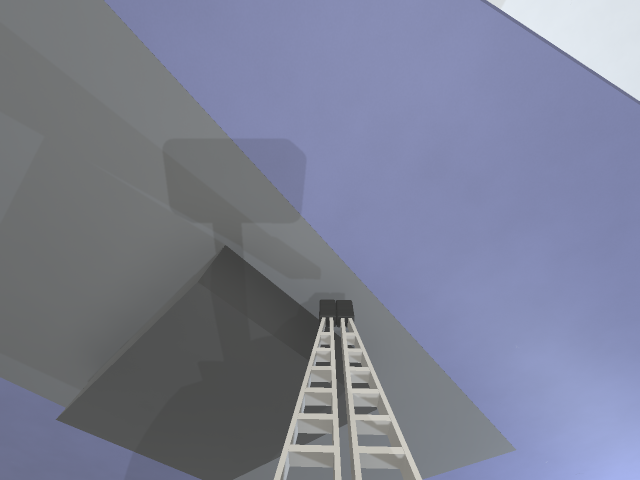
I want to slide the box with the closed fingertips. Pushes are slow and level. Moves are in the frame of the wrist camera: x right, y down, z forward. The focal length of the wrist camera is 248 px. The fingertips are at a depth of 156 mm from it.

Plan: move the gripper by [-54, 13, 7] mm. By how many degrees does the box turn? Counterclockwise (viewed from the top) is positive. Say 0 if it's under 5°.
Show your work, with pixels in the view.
The push goes from [335, 304] to [252, 321].
In the view, it goes mostly left.
The center of mass is at [221, 387]. Projected to the push's height, it's at [225, 377].
The push's line passes above the center of mass.
Pushing left, above the center of mass, turns it counterclockwise.
Answer: 12
